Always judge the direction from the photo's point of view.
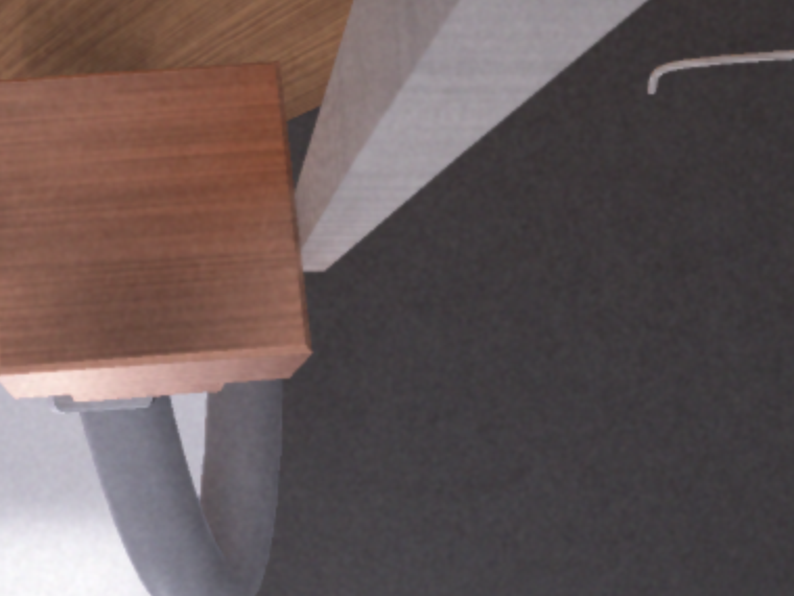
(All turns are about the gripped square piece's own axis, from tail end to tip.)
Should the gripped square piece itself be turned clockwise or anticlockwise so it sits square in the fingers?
clockwise
